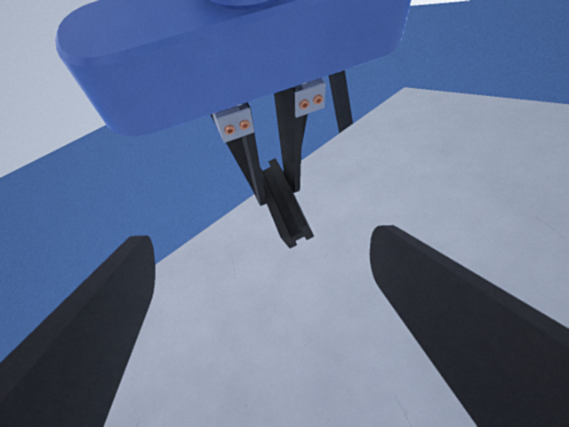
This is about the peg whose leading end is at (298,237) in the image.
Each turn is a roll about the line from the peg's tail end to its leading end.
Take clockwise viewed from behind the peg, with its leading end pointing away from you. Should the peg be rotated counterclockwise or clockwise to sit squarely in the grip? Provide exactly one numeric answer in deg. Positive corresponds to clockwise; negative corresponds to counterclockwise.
-15

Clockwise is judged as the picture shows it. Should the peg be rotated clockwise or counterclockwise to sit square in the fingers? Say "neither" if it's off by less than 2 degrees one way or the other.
Clockwise

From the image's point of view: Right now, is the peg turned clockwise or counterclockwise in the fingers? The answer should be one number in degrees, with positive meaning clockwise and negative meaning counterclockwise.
-15
